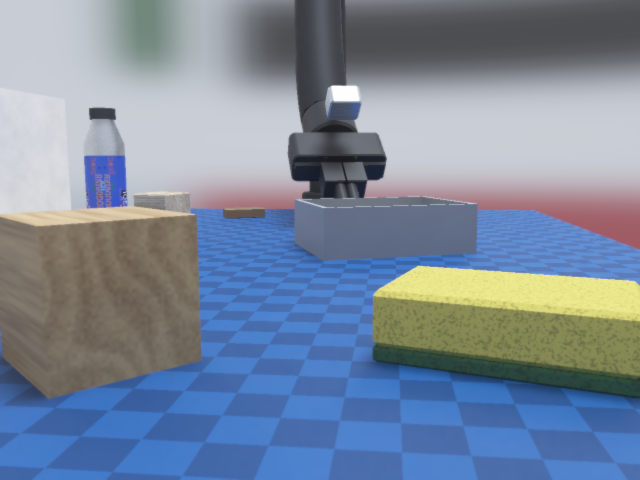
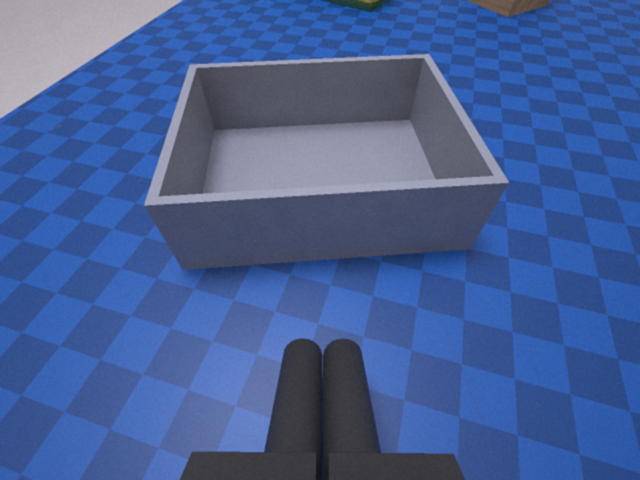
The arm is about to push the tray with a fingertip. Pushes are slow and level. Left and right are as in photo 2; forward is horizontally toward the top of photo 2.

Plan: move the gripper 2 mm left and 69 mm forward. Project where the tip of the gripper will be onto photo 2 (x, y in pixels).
(316, 206)

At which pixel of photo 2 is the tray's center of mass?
(319, 159)

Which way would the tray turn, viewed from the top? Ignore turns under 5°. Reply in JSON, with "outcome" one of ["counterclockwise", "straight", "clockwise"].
{"outcome": "straight"}

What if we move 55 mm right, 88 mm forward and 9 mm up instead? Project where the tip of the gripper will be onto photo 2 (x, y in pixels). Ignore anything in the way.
(442, 163)

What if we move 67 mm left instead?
(113, 366)

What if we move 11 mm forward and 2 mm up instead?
(322, 331)
